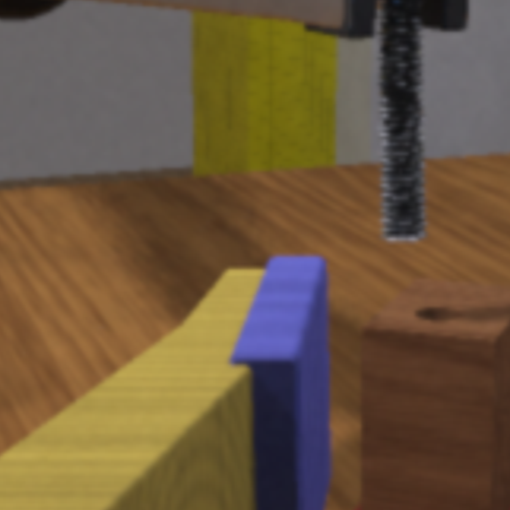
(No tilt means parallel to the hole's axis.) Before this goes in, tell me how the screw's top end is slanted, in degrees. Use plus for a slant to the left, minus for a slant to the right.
+2°
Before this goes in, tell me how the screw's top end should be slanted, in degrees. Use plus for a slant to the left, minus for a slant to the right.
-2°
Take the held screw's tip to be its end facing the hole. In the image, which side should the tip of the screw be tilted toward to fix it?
Left
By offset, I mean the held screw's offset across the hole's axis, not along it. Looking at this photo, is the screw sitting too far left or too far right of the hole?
It's sitting too far left.
